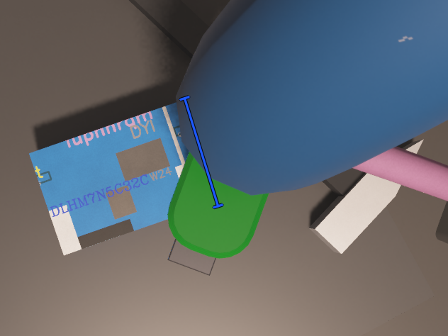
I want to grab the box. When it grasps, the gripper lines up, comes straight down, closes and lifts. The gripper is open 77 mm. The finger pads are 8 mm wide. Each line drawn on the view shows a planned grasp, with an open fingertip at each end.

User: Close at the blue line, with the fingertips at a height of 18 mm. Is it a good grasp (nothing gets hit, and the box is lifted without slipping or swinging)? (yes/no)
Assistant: yes
